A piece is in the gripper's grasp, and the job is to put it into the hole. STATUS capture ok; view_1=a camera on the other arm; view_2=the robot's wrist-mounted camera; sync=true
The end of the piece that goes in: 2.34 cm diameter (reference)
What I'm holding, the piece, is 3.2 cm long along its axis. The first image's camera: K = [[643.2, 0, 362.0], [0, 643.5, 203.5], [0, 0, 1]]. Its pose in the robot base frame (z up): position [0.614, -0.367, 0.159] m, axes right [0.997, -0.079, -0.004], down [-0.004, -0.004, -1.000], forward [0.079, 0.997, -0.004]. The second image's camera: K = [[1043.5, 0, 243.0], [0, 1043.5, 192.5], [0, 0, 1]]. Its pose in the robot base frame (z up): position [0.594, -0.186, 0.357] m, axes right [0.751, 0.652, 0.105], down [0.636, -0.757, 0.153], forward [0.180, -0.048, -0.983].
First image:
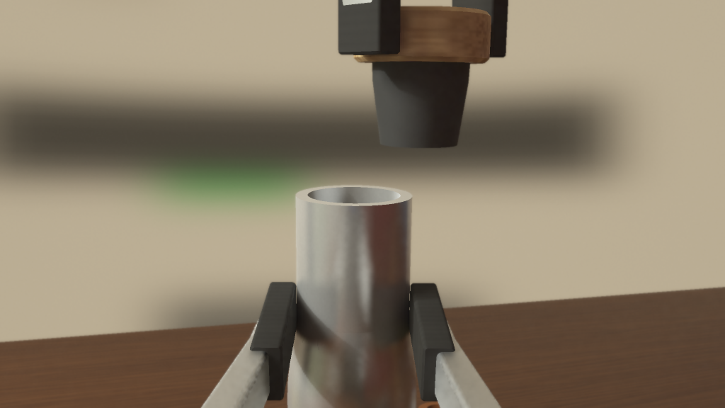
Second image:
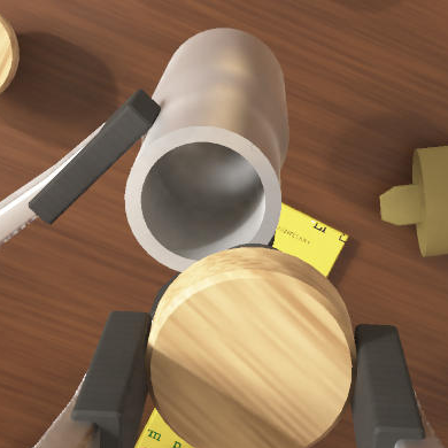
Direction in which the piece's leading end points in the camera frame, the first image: [-0.01, 0.98, 0.19]
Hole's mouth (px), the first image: [354, 194]
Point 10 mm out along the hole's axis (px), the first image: [354, 155]
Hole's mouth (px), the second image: [203, 202]
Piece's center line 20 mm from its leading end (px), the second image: [251, 339]
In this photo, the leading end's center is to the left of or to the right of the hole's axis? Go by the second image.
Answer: Right
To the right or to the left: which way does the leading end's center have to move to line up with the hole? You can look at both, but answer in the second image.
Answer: Left
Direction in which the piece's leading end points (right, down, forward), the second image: [0.02, -0.29, 0.96]
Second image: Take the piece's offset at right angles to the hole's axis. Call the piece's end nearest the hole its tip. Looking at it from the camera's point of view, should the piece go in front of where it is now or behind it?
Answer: front
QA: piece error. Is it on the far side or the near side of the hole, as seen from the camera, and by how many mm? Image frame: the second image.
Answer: Far side, 12 mm
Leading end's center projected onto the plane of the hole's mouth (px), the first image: [417, 196]
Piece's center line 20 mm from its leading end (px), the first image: [420, 62]
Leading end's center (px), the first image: [418, 144]
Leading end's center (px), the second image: [253, 292]
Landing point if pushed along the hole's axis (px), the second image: [253, 266]
